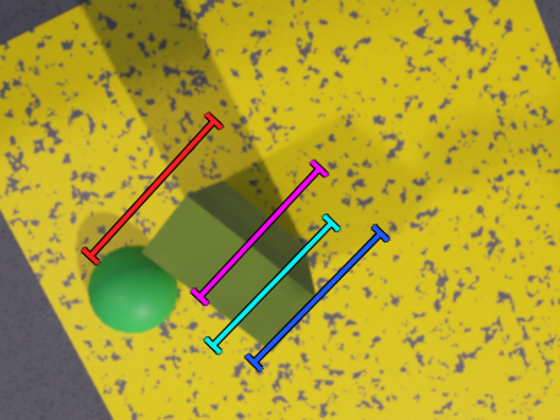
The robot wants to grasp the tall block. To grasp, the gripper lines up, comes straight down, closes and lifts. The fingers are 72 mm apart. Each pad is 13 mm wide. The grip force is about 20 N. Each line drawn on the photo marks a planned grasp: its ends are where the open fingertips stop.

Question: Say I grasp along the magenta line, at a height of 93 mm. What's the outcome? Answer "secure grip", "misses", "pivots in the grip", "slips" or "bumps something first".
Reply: secure grip
